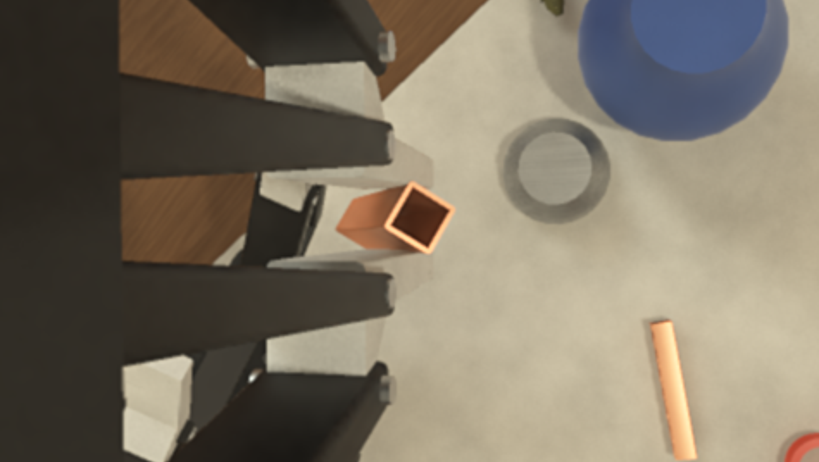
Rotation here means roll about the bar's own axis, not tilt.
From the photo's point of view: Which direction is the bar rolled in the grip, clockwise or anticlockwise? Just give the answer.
Clockwise

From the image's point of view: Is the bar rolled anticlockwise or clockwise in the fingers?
Clockwise
